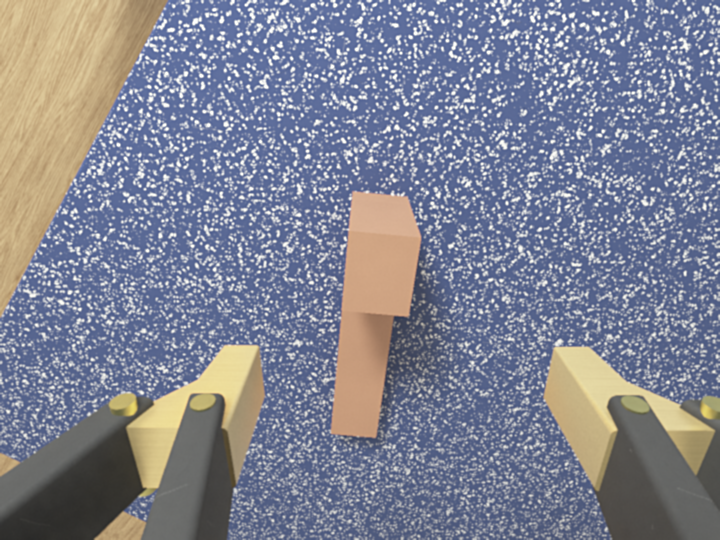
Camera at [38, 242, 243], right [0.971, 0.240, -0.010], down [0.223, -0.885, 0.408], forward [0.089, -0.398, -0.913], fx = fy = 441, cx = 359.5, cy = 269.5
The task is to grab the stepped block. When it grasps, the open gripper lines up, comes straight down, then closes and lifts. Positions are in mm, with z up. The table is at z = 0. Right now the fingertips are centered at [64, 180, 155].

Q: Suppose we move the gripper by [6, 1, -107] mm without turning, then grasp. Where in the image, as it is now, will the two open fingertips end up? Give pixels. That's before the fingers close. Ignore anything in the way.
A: [324, 230] and [474, 230]

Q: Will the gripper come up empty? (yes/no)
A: no

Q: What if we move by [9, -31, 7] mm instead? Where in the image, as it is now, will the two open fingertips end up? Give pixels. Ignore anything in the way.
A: [270, 489] and [539, 491]

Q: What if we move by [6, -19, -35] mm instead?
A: [291, 356] and [500, 357]

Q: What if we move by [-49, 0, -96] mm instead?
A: [197, 212] and [358, 212]

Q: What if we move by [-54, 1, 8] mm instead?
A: [9, 343] and [331, 345]

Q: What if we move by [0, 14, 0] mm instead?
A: [271, 323] and [573, 324]

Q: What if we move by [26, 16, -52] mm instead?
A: [375, 255] and [579, 255]

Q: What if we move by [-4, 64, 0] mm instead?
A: [291, 93] and [669, 93]
